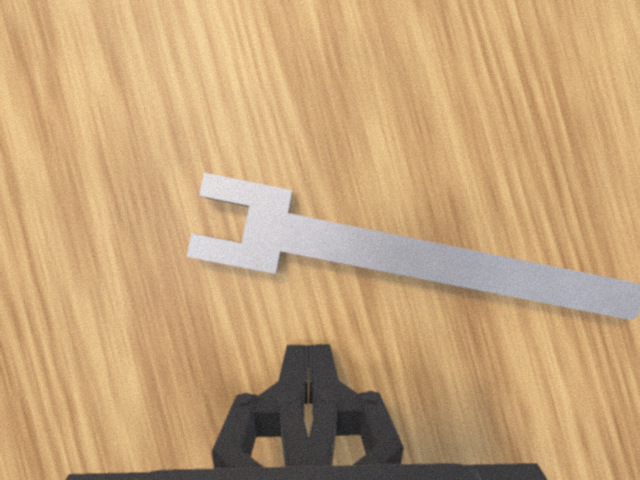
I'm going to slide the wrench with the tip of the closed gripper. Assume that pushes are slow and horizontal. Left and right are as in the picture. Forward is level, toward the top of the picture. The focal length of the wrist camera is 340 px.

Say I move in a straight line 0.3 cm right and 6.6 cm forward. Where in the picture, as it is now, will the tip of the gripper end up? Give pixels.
(314, 203)

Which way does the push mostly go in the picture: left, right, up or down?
up

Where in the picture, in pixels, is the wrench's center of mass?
(398, 255)

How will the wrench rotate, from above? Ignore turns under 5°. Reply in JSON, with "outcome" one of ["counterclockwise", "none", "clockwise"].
{"outcome": "clockwise"}

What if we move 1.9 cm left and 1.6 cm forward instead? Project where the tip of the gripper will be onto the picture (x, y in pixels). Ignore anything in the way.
(265, 319)

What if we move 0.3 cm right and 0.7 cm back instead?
(315, 370)

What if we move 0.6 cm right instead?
(322, 355)

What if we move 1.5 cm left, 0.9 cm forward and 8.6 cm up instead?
(223, 456)

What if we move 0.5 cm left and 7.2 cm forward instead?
(297, 190)
